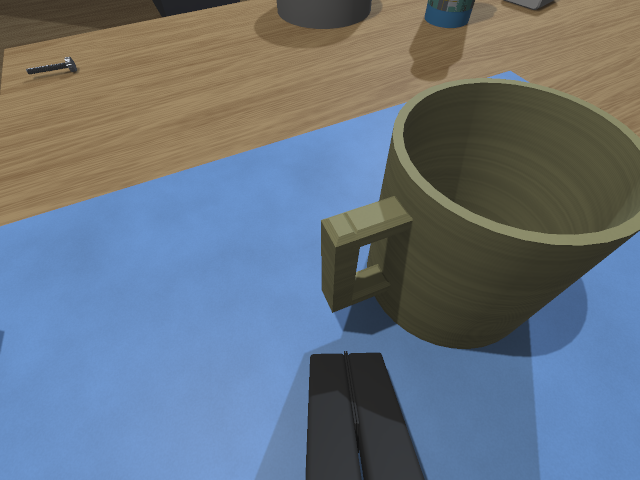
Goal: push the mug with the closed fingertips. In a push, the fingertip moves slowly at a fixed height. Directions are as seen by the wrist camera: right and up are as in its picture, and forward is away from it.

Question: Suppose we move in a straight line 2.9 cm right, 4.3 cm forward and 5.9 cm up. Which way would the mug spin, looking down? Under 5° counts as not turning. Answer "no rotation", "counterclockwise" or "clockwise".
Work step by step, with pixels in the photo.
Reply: The push goes from [345, 362] to [393, 223].
In the photo, it goes mostly up.
The center of mass is at [456, 236]. Projected to the push's height, it's at [443, 260].
The push's line passes left of the center of mass.
Pushing up, left of the center of mass, turns it clockwise.
Answer: clockwise

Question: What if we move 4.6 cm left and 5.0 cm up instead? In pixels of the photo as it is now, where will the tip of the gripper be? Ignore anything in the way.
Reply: [234, 240]
